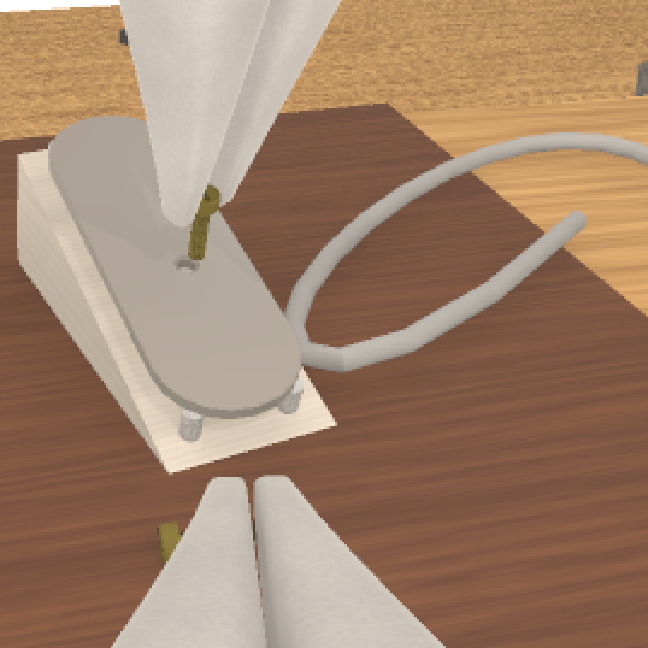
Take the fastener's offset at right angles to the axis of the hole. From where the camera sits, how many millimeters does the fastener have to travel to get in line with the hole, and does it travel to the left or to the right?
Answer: 1.9 mm, to the left
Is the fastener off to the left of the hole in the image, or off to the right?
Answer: It's off to the right.
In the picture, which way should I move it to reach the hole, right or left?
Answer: left
